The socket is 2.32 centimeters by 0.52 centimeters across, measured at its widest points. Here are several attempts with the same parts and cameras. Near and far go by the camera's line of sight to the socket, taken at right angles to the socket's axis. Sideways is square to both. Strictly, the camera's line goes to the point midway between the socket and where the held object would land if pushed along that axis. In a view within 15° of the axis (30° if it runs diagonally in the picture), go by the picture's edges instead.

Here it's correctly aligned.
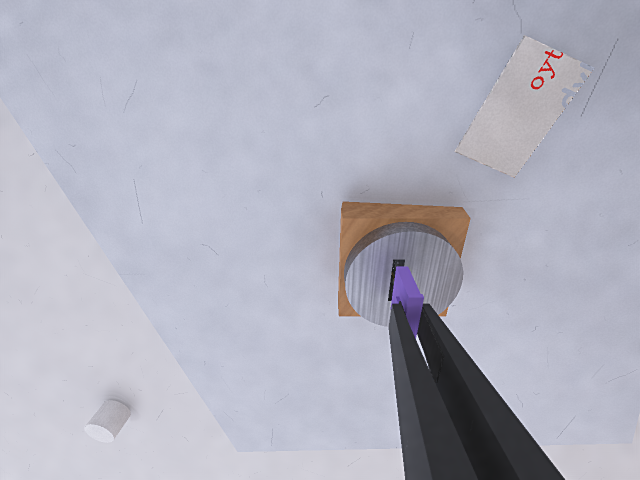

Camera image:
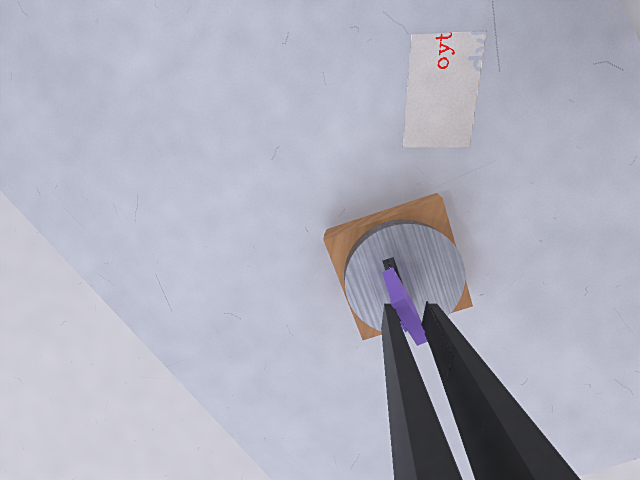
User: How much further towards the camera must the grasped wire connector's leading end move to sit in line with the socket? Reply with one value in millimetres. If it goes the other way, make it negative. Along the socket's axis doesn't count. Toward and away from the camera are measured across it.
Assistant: 1.8
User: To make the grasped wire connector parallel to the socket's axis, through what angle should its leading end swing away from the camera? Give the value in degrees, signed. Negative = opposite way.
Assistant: 12.1
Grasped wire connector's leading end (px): x=398, y=288

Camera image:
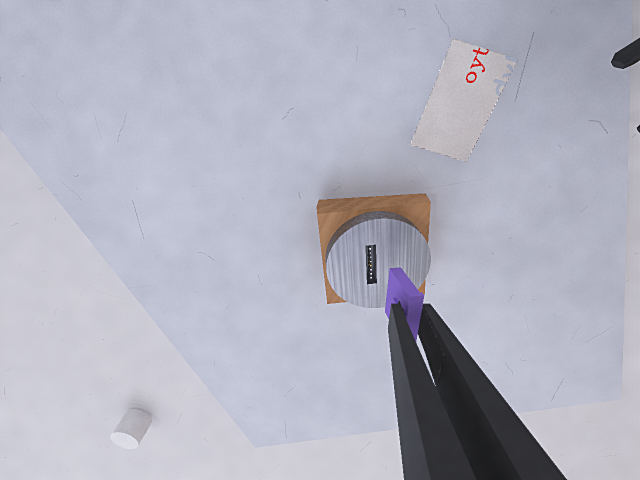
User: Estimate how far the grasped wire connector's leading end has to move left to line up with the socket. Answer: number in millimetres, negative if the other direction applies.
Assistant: 5.1
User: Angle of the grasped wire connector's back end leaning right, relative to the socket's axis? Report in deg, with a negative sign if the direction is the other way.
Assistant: 6.9
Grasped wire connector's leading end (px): x=392, y=289

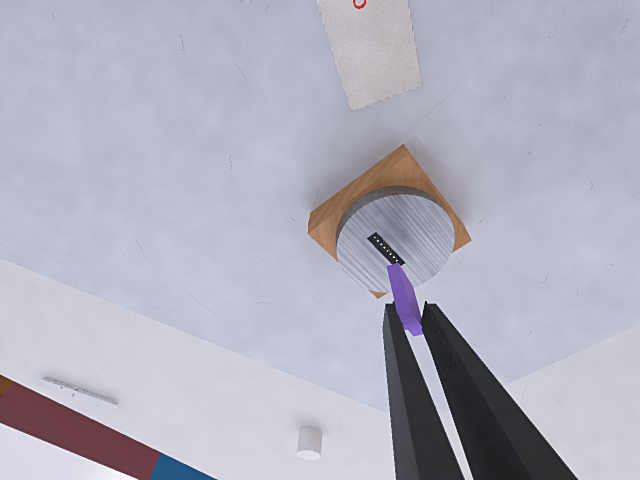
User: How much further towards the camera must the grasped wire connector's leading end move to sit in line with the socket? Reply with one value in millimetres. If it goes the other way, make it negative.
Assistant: 4.5
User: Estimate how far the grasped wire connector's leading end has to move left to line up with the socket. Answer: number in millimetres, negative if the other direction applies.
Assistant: 2.0
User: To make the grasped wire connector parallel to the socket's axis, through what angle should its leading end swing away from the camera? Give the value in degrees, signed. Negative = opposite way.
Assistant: 19.7
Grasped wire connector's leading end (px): x=400, y=276
